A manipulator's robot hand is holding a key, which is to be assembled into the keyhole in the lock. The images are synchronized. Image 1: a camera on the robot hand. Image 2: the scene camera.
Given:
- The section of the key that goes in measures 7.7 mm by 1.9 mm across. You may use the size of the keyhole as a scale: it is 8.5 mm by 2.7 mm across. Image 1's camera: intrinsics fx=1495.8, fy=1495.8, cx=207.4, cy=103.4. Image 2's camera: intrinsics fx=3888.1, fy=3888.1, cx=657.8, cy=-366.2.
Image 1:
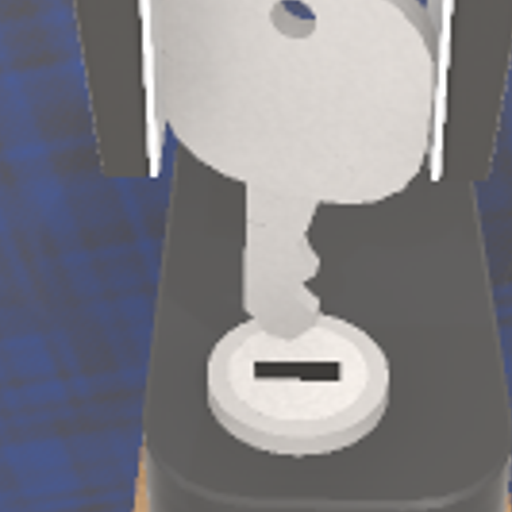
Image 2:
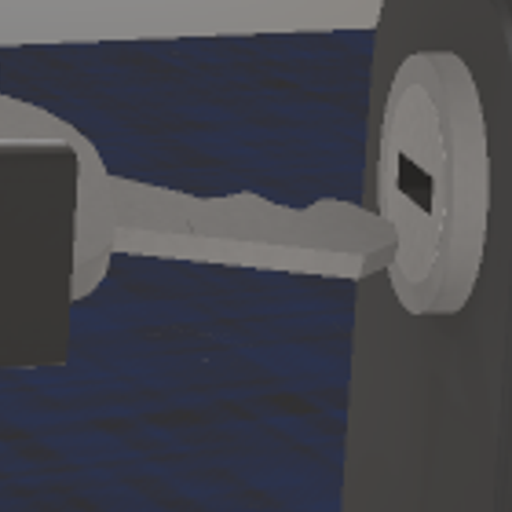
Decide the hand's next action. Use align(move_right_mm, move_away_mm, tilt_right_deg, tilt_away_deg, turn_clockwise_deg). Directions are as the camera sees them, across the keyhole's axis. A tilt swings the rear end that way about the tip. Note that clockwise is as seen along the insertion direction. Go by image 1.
align(1.5, -3.8, -2, 7, -17)
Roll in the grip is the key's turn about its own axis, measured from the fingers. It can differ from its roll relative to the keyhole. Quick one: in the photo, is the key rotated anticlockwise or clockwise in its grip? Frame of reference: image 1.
It's rotated clockwise in its grip.
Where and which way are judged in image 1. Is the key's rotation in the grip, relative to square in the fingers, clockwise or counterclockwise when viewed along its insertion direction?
Clockwise
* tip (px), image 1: (282, 331)
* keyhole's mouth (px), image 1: (297, 371)
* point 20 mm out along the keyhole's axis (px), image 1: (299, 207)
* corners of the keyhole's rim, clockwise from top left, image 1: (254, 361), (340, 362), (340, 381), (254, 379)
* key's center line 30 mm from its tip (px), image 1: (294, 99)
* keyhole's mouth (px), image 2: (415, 183)
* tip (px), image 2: (393, 243)
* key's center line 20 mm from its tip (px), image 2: (108, 209)
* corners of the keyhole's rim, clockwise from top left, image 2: (399, 150), (434, 178), (431, 216), (396, 187)
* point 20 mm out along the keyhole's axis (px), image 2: (130, 185)
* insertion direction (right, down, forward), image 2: [0.94, 0.04, 0.35]
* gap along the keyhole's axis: 1.7 mm
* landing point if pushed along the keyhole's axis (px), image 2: (417, 242)
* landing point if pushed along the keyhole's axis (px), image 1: (282, 344)
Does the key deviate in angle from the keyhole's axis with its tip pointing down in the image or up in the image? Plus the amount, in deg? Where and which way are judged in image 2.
down, 7°
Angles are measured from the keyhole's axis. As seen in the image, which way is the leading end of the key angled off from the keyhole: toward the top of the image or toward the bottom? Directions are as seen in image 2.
bottom
